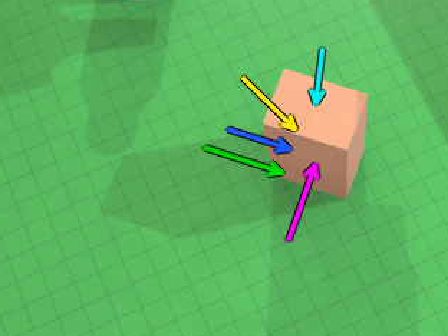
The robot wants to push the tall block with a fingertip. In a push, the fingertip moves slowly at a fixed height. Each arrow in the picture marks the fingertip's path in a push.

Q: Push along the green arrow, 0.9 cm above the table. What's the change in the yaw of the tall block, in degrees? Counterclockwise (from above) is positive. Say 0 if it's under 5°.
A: 17
